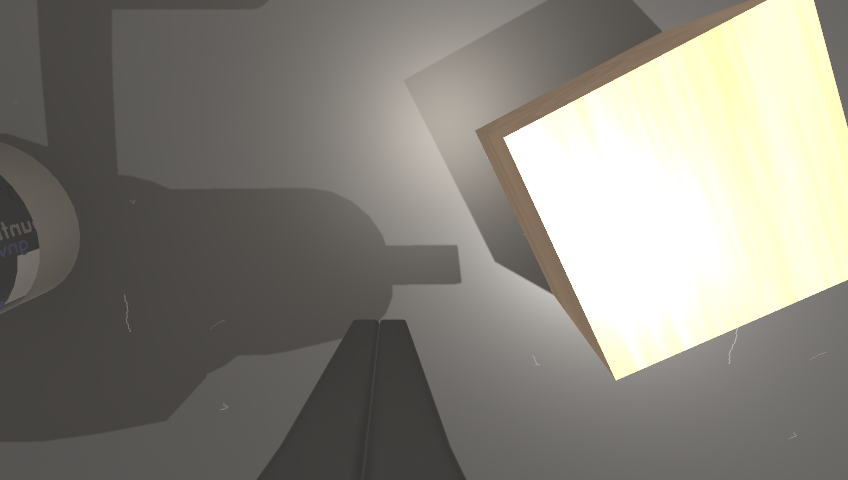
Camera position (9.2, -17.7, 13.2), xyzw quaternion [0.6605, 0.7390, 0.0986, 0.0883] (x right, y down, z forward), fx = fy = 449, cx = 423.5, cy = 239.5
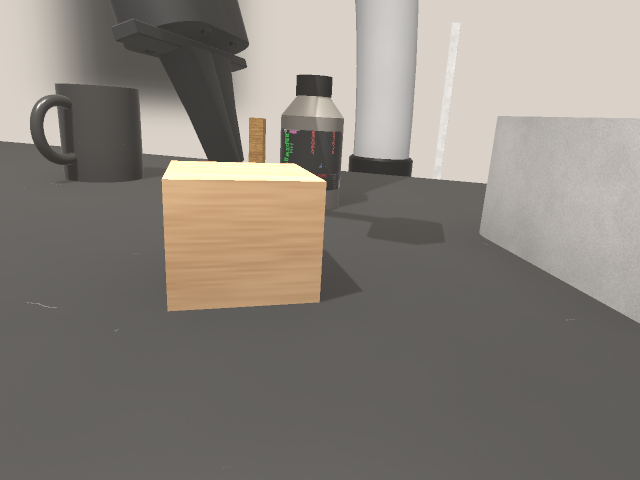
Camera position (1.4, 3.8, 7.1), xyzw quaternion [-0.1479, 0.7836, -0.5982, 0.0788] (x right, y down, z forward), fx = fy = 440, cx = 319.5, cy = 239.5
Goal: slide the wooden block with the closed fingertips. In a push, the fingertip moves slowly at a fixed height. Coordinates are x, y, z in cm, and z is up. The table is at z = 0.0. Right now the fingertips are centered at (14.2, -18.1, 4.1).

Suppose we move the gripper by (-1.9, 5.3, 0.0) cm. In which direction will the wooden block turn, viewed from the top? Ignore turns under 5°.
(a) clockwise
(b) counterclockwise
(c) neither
b

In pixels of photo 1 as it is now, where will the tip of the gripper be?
(634, 286)

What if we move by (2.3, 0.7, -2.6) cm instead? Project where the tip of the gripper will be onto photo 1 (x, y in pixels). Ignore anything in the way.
(404, 373)

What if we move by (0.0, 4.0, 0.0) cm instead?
(558, 360)

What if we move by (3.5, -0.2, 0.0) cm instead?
(362, 469)

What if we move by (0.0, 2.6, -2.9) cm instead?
(481, 303)

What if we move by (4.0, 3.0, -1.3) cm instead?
(481, 460)

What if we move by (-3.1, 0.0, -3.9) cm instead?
(403, 181)

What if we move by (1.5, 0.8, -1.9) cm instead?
(412, 360)
